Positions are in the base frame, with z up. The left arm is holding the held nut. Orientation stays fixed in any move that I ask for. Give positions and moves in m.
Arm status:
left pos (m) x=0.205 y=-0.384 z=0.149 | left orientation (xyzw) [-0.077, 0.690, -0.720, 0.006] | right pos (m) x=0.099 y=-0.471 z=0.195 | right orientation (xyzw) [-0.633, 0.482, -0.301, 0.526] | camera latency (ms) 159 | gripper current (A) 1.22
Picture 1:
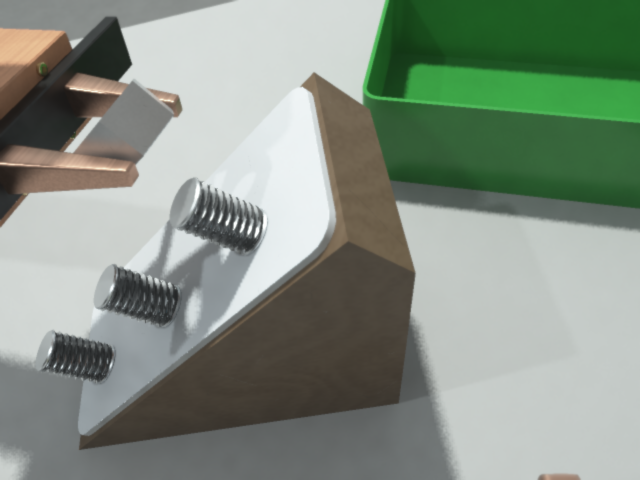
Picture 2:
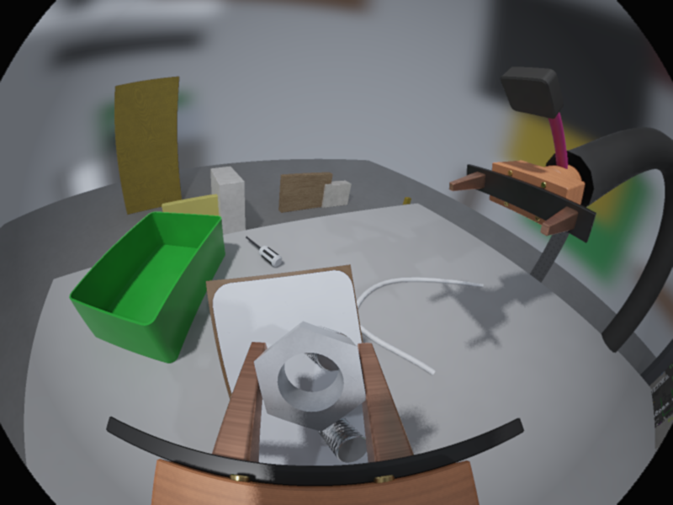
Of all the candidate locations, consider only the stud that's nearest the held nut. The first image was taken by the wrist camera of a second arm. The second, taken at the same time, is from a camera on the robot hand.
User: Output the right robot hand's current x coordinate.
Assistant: 0.099 m
